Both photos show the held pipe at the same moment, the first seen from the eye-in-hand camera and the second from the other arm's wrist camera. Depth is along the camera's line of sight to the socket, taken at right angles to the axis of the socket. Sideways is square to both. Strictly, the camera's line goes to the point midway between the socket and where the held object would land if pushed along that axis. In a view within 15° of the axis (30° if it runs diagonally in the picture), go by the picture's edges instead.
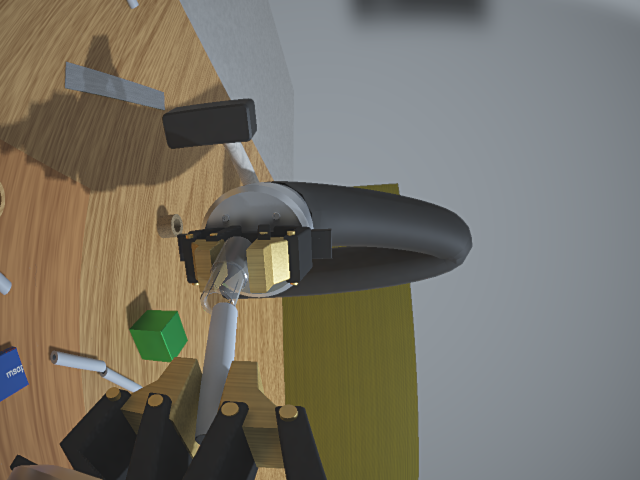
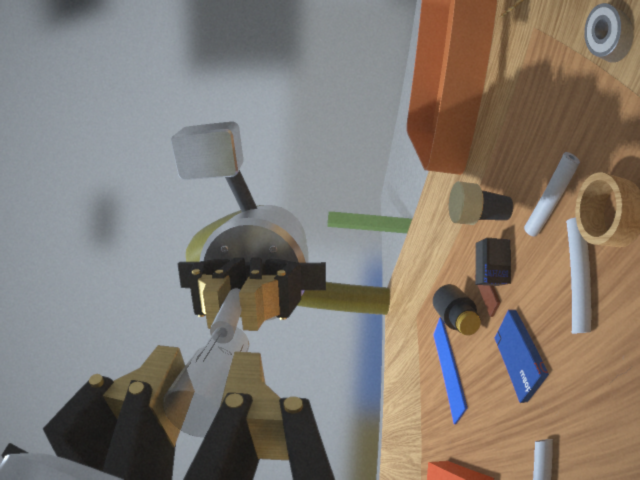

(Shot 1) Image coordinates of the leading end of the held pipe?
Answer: (224, 311)

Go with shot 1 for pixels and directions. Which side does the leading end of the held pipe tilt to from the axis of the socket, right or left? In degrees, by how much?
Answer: Left, 8°

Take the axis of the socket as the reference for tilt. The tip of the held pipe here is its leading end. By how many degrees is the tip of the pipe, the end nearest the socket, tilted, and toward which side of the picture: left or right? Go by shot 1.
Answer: 8° to the left

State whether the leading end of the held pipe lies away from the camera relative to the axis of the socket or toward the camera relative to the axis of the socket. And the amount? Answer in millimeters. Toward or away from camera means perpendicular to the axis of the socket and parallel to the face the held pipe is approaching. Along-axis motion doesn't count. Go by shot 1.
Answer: Toward, 3.5 mm

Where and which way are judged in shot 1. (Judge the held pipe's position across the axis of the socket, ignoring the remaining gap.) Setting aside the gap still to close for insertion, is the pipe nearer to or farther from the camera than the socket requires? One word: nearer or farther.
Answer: nearer

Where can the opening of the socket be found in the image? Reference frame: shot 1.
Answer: (217, 304)

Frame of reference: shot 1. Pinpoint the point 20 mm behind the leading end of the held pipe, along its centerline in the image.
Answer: (220, 348)

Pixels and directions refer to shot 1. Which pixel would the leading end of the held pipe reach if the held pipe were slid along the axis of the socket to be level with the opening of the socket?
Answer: (228, 302)

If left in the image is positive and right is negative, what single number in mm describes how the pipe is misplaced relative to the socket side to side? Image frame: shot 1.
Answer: -4.3 mm

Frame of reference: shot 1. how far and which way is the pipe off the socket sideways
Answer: 4.3 mm right

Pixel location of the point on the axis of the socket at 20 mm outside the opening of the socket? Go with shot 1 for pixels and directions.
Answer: (204, 335)

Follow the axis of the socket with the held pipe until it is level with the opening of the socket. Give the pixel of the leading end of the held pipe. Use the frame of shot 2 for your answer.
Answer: (217, 339)

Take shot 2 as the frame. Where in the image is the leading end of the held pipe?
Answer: (221, 332)

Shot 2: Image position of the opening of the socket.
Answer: (230, 342)

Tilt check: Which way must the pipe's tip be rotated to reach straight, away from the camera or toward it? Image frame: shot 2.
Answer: The tip must be rotated 7° away from the camera.

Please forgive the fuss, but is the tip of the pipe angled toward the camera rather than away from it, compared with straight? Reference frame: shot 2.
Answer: Yes
